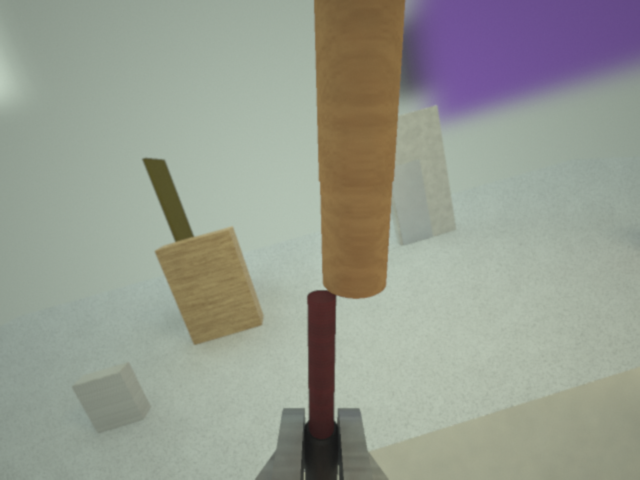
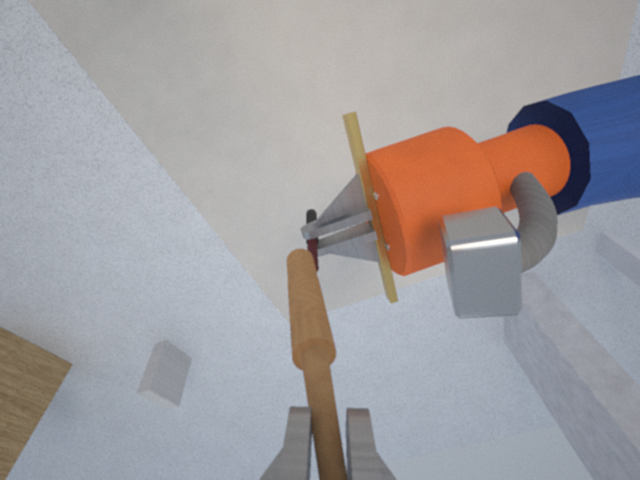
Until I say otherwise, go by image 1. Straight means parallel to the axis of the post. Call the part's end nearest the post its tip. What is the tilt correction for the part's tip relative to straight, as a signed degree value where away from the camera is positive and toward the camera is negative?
-5°
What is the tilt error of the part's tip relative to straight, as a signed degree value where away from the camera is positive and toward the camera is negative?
+5°
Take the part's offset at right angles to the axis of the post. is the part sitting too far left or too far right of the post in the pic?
too far right
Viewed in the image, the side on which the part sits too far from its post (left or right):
Right
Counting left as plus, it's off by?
-6.6 mm
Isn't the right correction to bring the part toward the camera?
Yes
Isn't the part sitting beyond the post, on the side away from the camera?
Yes
